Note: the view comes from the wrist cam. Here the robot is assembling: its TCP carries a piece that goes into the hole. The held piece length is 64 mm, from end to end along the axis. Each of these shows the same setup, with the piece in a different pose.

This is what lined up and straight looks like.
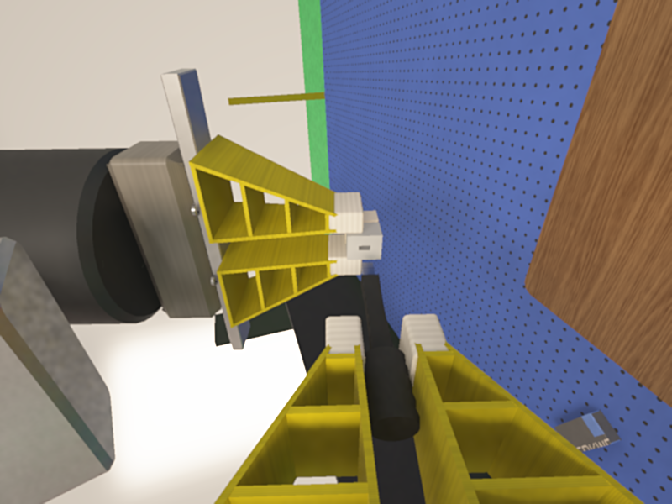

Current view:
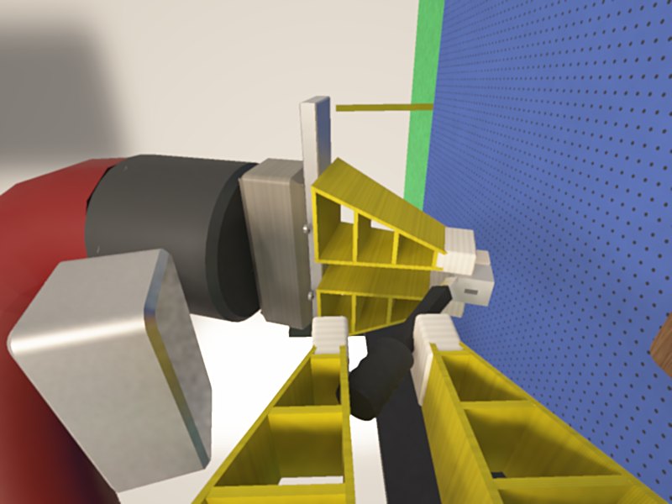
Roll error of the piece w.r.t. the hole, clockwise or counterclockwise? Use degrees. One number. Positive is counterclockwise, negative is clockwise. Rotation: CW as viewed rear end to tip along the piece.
27
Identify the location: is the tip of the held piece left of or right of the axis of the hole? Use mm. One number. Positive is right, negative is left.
-6
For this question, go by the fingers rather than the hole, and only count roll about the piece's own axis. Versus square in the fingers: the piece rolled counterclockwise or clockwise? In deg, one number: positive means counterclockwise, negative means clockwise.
25
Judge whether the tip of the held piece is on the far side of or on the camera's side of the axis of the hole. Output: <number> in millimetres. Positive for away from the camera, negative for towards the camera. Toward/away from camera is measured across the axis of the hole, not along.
-8
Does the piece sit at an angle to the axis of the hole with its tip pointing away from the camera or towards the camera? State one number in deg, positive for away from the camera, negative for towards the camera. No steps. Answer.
7
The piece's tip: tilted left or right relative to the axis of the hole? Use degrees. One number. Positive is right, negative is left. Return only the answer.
21
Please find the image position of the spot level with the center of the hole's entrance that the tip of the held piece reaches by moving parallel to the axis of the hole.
[452, 273]

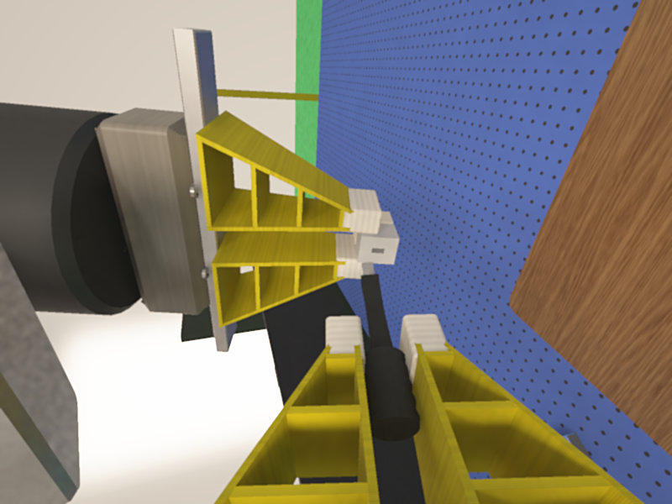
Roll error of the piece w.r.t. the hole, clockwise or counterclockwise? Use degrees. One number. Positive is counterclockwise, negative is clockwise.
10
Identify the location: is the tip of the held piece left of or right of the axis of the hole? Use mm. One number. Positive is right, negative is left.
-5
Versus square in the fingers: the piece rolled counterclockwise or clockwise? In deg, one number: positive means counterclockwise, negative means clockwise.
4
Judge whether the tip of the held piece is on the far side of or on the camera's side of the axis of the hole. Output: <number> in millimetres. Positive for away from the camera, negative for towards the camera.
4
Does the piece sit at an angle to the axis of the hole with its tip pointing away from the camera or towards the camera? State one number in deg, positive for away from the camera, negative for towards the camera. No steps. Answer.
0
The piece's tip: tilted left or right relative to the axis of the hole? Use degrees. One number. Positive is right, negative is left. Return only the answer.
1
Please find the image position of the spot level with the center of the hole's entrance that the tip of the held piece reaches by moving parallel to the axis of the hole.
[366, 263]

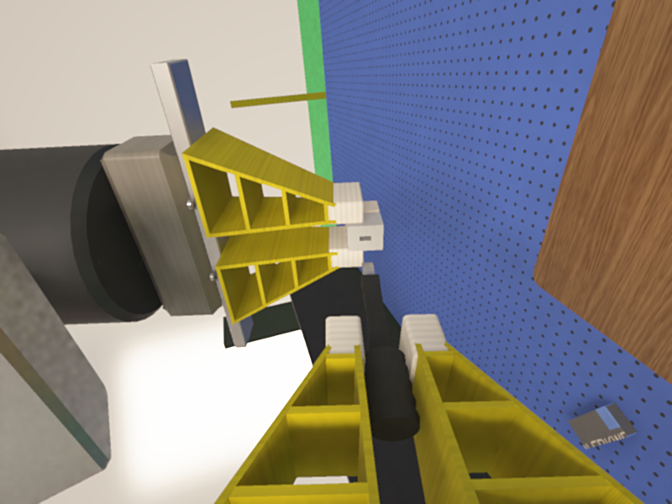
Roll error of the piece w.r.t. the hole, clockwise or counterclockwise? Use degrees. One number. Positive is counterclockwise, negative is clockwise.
-2
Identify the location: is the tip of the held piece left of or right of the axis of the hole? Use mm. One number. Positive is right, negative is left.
-1
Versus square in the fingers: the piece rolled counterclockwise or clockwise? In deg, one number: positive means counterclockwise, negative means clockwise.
0
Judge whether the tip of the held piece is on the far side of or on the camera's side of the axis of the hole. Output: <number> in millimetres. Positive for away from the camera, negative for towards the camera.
5
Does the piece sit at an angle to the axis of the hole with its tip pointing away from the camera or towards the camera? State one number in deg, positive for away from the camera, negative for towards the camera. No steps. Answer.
0
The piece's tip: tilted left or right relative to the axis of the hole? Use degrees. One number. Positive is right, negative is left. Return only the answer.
0
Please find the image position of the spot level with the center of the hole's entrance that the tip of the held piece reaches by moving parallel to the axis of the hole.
[364, 249]

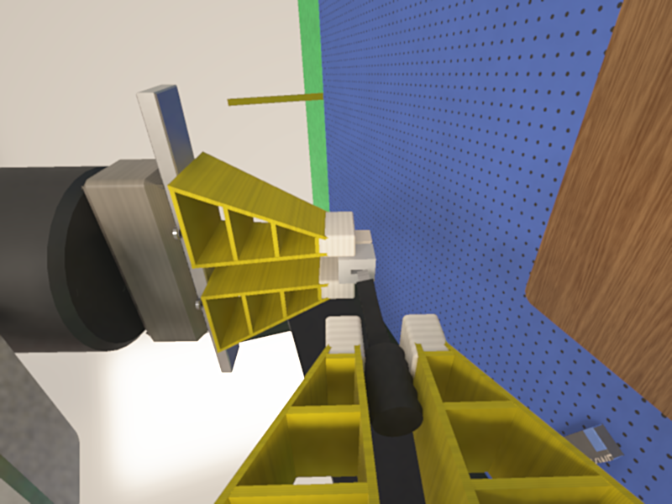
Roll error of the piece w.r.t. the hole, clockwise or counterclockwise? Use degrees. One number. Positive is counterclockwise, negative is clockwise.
11
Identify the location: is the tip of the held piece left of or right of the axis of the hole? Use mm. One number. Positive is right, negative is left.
2
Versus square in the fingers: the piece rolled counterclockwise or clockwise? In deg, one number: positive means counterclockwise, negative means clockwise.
11
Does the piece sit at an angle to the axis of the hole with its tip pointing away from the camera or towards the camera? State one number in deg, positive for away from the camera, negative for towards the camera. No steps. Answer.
5
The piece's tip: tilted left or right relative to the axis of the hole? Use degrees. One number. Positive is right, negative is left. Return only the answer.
-3
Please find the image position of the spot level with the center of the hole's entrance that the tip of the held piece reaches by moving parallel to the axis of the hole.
[362, 271]

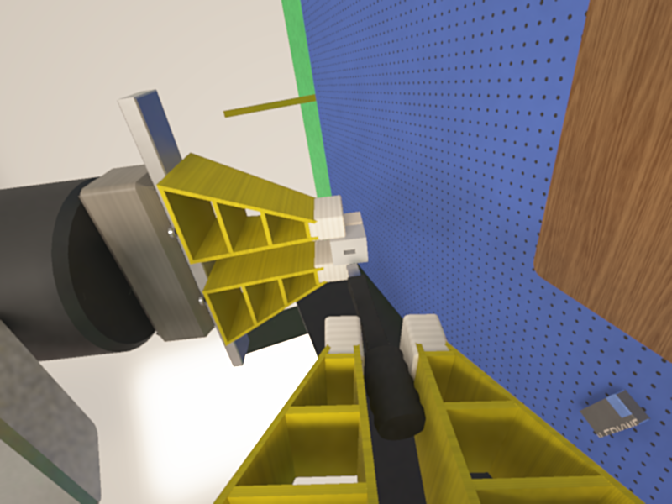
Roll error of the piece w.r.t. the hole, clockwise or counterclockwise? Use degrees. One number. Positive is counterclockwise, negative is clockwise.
-2
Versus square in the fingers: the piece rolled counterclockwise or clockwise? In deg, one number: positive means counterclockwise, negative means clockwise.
4
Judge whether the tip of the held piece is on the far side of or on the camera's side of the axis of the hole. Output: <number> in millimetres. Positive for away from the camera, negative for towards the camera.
1
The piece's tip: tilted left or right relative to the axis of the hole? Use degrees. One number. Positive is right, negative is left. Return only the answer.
-5
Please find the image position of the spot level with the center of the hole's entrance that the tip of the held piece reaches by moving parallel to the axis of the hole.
[349, 255]
